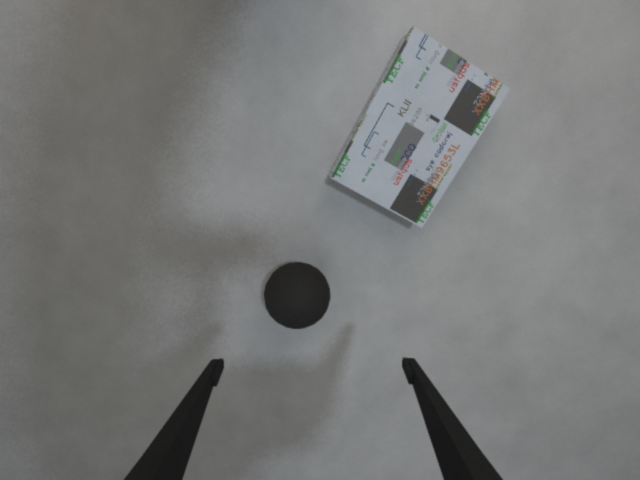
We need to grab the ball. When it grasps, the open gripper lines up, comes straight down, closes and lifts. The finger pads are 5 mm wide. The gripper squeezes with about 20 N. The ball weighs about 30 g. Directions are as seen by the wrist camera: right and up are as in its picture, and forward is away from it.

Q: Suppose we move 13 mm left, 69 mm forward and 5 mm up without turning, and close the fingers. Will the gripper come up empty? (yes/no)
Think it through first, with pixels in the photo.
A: Open fingertips: [232, 320] and [359, 319]
Their height above the table: 31 mm
Way in: clear.
The fingers overlap it by 11 mm from their tips.
They meet a corner or a slope.
That's too steep for friction to hold.
Answer: yes

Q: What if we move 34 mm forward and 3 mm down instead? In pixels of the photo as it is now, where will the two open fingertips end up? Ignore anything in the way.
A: [240, 347] and [388, 346]

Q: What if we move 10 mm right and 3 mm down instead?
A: [245, 369] and [422, 367]

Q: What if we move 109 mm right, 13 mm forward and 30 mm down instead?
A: [438, 411] and [601, 410]

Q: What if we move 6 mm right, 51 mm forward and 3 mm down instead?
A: [255, 338] and [392, 337]
